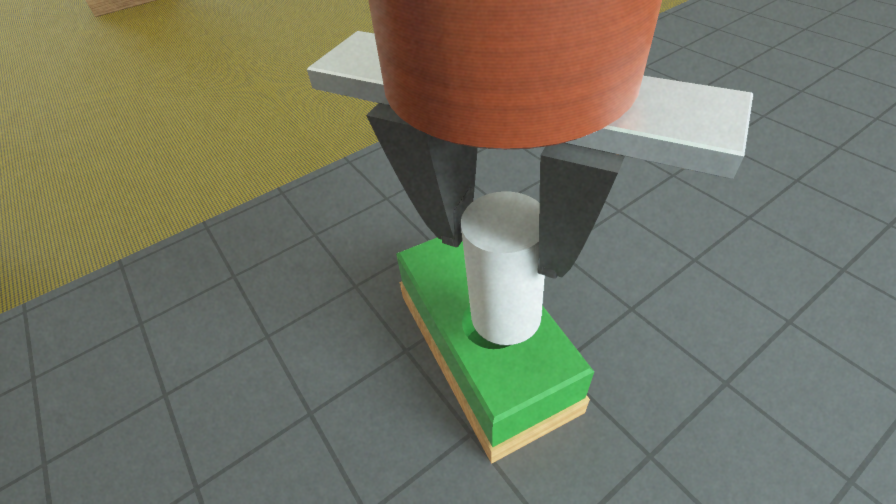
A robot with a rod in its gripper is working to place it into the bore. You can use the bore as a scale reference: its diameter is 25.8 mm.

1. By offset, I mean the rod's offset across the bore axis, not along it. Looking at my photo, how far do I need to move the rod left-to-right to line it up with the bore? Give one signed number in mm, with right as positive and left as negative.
-4.7 mm
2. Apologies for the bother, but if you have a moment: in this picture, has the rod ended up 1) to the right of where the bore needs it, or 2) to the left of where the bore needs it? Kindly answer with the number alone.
1
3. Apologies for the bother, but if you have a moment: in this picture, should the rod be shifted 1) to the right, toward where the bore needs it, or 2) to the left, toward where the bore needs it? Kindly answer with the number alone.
2
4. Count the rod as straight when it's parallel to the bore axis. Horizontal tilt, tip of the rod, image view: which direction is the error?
Right
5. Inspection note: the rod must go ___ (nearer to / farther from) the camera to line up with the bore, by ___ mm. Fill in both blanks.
Farther from, 8.7 mm
